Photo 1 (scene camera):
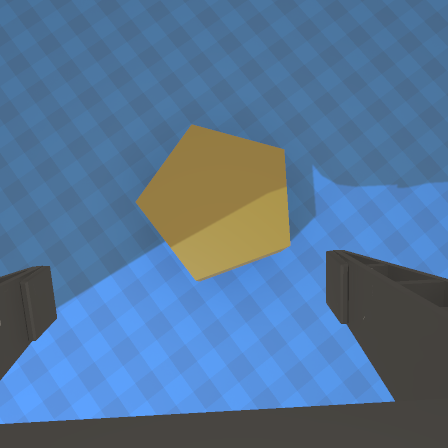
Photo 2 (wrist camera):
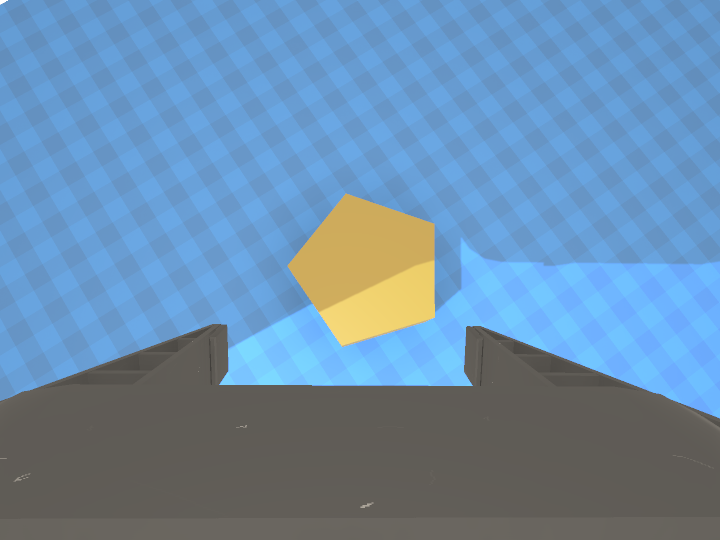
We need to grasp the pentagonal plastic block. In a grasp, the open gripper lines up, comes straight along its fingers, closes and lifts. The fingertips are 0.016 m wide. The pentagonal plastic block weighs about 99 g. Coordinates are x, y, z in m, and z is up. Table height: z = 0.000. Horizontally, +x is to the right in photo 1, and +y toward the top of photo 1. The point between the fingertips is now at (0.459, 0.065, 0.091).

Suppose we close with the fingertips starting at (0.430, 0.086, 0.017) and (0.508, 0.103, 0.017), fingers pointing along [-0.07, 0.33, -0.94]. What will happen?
It's held firmly, and lifts cleanly.
